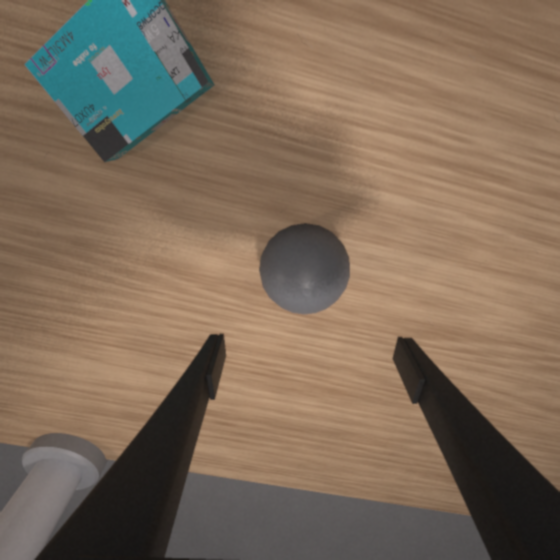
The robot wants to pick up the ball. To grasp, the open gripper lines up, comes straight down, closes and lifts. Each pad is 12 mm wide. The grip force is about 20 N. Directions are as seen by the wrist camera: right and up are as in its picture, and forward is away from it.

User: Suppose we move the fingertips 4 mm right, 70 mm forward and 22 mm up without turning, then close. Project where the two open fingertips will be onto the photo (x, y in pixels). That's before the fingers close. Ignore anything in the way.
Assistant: (251, 284) and (356, 285)

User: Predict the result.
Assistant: It slips out of the fingers as they lift.

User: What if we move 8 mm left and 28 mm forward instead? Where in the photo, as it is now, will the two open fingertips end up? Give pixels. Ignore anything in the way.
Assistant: (219, 331) and (354, 333)

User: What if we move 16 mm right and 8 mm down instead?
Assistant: (265, 365) and (434, 368)

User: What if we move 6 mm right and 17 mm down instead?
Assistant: (240, 387) and (409, 391)
